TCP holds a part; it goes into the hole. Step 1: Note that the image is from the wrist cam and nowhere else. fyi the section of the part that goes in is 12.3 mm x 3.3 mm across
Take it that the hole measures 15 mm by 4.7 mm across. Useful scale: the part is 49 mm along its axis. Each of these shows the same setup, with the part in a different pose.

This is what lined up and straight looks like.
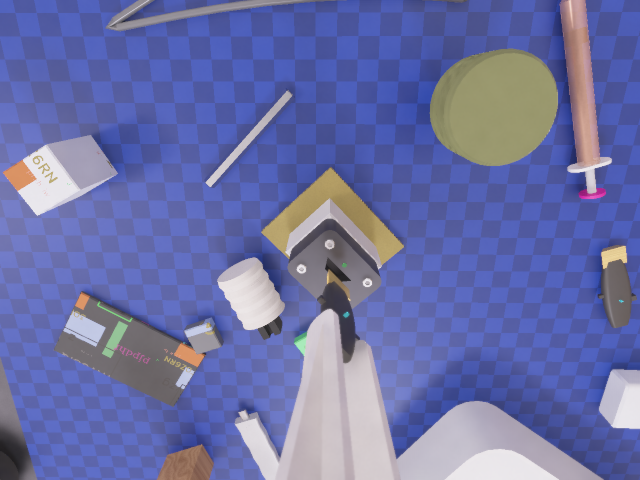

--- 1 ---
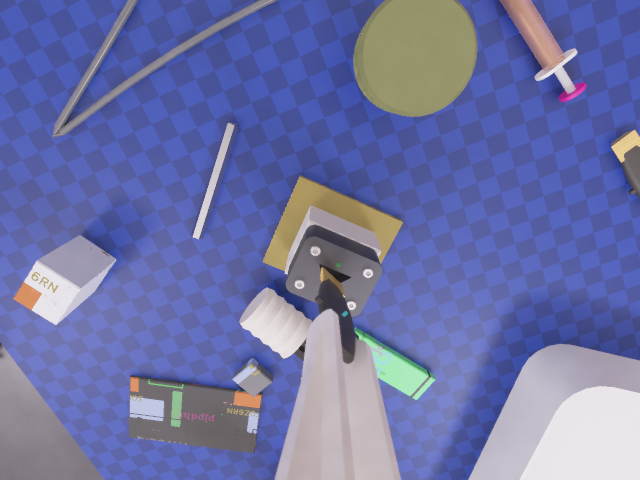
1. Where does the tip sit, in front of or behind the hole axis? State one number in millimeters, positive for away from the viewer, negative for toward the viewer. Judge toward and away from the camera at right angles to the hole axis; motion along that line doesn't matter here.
-0.8
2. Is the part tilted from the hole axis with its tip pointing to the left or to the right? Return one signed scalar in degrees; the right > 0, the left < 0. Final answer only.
-4
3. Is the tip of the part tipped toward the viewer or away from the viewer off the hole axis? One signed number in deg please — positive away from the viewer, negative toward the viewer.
-3
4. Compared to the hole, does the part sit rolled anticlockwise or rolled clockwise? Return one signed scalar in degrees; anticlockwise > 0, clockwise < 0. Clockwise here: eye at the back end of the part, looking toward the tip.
-22
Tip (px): (329, 278)
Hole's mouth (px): (333, 275)
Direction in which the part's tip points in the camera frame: [-0.06, -0.38, 0.92]

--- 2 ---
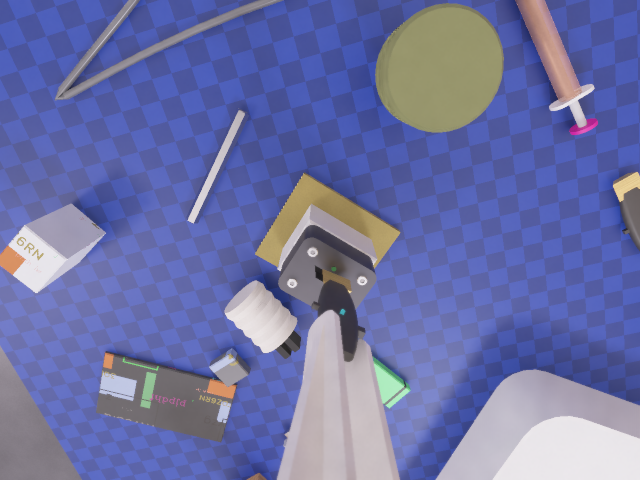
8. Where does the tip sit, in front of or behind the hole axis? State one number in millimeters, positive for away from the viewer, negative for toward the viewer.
-1.6
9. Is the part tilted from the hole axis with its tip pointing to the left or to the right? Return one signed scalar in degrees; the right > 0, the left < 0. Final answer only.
-1
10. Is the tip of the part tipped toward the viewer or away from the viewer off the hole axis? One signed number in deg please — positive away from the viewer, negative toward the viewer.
-3
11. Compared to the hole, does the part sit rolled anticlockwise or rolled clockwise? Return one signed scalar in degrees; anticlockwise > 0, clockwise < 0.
7
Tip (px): (334, 277)
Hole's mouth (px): (327, 278)
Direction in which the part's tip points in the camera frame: [0.00, -0.38, 0.92]

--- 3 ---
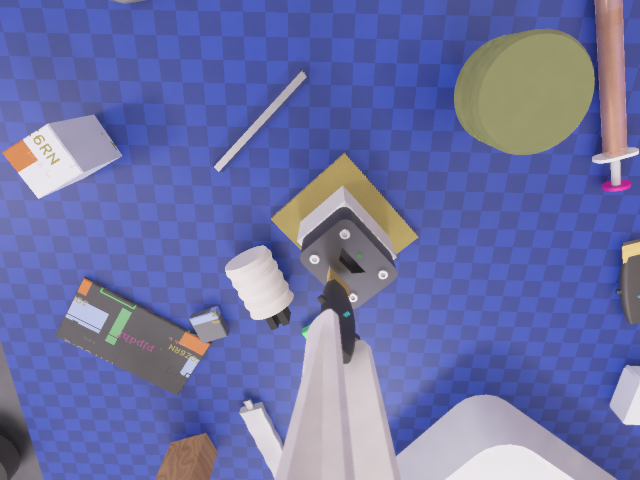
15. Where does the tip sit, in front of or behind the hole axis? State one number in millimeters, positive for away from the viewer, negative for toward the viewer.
4.6
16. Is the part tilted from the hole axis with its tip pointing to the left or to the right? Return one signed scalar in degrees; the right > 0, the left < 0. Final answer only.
0
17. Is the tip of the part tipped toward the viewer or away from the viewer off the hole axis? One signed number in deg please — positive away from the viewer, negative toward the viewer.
0
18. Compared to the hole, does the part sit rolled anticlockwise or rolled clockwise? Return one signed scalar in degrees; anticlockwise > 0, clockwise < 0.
1
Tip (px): (336, 278)
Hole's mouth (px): (349, 263)
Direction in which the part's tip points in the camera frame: [0.02, -0.37, 0.93]
